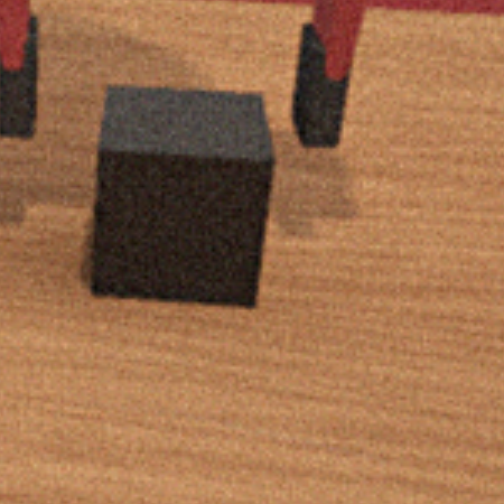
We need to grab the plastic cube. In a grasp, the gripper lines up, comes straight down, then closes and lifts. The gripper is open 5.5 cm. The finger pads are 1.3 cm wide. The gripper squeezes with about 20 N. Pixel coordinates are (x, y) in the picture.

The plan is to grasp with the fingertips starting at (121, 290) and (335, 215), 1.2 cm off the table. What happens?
It slips out as the fingers close.
